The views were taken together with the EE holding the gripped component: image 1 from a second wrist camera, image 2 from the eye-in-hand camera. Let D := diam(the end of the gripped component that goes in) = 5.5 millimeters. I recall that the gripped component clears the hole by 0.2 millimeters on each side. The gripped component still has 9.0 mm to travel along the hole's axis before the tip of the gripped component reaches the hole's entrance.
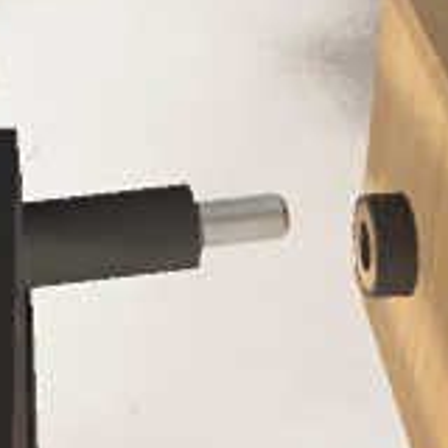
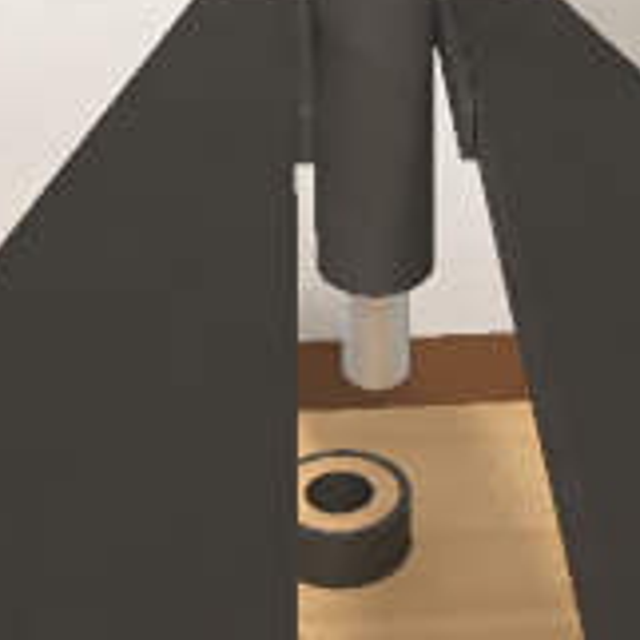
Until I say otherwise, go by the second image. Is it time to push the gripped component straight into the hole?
No. Swing the gripped component's tail end 5° farther from the camera, pivoting on its tip. Move the gripped component 0.33 cm left and 0.25 cm closer to the camera. Then slide it straight in.

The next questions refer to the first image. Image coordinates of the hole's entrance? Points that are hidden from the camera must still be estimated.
(365, 246)

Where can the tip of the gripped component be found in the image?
(285, 215)

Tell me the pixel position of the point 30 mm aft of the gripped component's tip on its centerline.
(28, 245)

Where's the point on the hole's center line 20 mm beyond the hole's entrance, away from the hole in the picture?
(192, 256)

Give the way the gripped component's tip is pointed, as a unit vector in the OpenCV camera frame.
[0.99, -0.11, 0.06]

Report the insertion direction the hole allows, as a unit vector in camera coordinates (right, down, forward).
[1.00, -0.06, -0.01]

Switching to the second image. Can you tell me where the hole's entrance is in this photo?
(339, 492)

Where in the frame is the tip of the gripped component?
(376, 376)

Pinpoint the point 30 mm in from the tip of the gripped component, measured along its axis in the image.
(373, 53)

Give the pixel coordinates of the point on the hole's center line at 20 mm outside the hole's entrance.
(334, 271)

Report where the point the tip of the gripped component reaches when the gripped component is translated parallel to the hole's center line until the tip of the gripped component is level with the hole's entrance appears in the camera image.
(378, 473)

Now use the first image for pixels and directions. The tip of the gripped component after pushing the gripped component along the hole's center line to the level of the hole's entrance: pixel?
(363, 210)

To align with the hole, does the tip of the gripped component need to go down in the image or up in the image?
down

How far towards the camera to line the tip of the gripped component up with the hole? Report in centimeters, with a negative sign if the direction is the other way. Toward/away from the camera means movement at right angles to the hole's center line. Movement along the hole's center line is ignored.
-0.04
